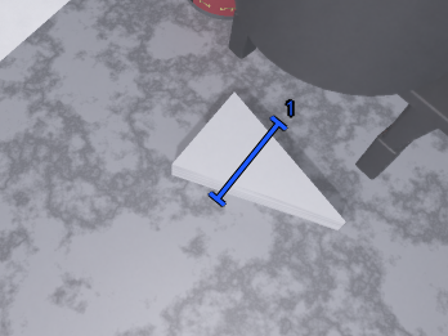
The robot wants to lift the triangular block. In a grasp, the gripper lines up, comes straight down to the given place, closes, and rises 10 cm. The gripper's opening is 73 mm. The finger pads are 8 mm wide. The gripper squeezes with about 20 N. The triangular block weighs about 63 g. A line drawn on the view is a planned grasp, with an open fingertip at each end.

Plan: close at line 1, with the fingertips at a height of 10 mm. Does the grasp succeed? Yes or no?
Yes
